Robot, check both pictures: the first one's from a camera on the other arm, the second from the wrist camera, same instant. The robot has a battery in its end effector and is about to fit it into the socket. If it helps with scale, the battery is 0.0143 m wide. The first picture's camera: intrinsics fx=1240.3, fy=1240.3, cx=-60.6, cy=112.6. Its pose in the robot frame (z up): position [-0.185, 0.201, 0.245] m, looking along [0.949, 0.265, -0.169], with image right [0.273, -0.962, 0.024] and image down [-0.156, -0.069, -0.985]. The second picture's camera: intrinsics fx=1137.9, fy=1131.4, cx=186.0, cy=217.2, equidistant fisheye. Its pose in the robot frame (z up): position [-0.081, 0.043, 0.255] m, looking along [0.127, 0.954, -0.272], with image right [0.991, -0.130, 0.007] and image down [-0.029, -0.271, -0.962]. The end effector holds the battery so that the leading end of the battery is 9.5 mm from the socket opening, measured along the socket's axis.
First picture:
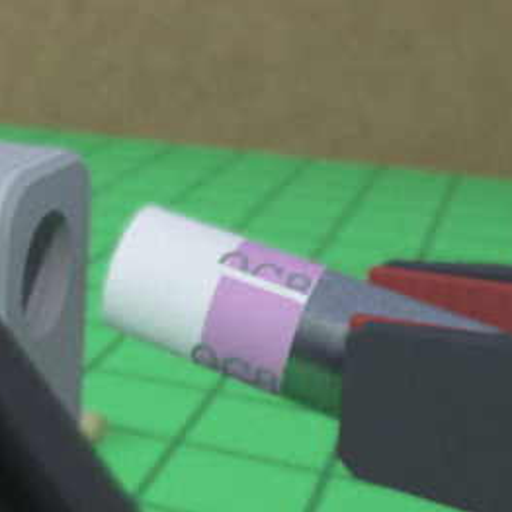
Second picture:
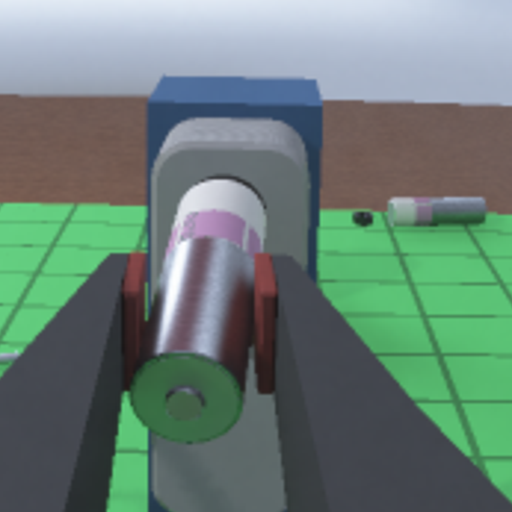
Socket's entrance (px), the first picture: [47, 273]
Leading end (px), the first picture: [128, 266]
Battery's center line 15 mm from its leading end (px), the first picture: [259, 316]
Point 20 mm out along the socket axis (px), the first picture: [221, 303]
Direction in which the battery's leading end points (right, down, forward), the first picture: [-0.84, -0.29, 0.45]
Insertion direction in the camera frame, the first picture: [-0.89, -0.10, 0.45]
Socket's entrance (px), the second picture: [223, 216]
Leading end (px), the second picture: [221, 218]
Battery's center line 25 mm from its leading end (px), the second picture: [206, 297]
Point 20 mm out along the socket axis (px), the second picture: [218, 252]
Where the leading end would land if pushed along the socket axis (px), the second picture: [224, 203]
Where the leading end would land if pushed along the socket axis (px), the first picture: [48, 253]

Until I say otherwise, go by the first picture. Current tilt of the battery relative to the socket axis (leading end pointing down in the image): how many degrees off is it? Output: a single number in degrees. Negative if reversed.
-11.3

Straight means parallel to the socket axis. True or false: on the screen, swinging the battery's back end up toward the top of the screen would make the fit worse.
False
